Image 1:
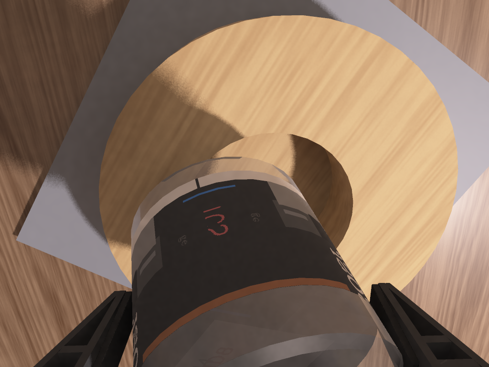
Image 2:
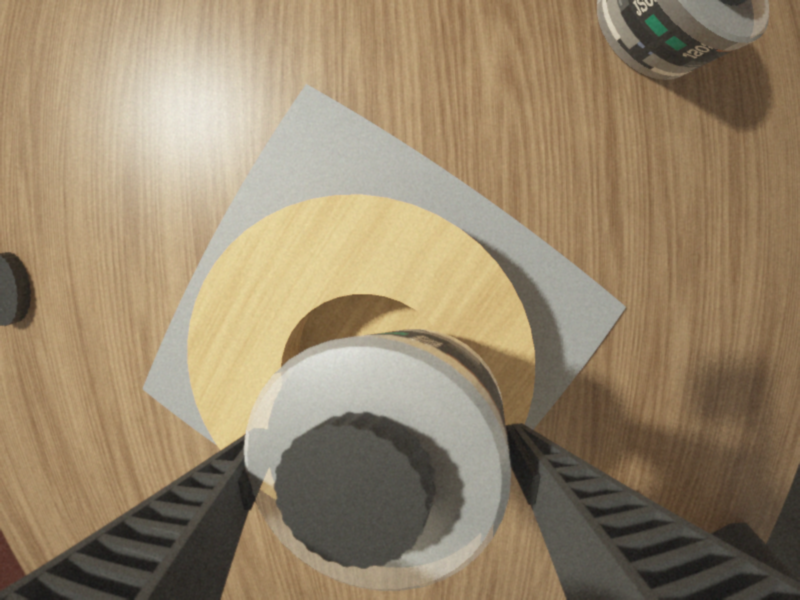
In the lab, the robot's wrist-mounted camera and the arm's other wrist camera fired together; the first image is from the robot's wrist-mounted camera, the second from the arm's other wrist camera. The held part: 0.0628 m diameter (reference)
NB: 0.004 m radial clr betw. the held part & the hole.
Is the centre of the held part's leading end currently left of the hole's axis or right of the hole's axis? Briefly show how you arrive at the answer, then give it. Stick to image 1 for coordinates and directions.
Leading end at (220, 227), hole at (270, 214)
Gap along the axis ≈ 18.3 mm
Pushed straight in, it lands at (219, 205)
Its miss has a component of 48.1 px left
Scale that way ≈ 2.41 px/mm
Offset = 48.1 / 2.41 = 20.0 mm
Final answer: Left
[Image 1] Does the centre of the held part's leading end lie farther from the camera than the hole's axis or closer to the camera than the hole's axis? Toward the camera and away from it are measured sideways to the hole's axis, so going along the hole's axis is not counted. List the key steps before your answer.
Image 1: leading end at (220, 227), hole at (270, 214)
Image 2: leading end at (416, 414), hole at (365, 380)
Let g be the gap along the axis, d the offset away from image 1's camera, and s the offset to the right in image 1
s ≈ -19.9 mm
In image 1 it looks -0.7 mm out along the axis: 0.49 g + 0.86 d + 0.11 s = -0.7
In image 2 it looks 6.2 mm out along the axis: 0.39 g - 0.83 d + 0.4 s = 6.2
Solving: g = 18.1 mm, d = -8.6 mm
Final answer: Closer
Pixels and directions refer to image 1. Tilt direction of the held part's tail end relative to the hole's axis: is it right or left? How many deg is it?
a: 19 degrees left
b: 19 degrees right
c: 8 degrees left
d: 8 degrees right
d
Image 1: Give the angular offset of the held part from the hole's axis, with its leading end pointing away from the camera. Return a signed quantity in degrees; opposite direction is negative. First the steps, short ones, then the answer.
If it were straight, the held part would be seen about 30° from end-on
It's seen about 44° from end-on
Its tail end leans 44 - 30 = 14° farther from the camera, so its leading end points closer to the camera
Final answer: -14
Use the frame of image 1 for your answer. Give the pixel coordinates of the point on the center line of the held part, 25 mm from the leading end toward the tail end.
(236, 281)
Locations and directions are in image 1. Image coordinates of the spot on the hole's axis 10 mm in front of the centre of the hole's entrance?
(274, 226)
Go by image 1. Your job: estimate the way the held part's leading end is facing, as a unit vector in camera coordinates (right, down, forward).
[-0.25, -0.57, 0.78]
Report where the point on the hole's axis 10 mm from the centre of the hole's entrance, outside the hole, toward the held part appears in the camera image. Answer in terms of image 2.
(361, 389)
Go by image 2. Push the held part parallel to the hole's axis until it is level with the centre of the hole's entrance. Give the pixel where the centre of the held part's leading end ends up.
(417, 394)
